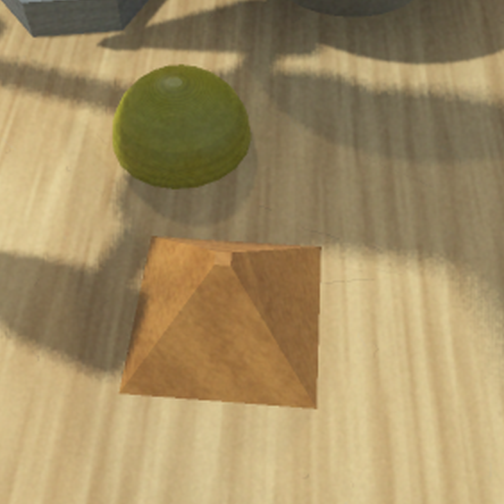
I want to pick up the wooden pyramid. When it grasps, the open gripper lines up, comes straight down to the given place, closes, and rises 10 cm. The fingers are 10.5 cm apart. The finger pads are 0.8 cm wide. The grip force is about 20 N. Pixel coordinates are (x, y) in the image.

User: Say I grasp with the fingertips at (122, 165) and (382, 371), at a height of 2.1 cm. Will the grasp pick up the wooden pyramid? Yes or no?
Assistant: No
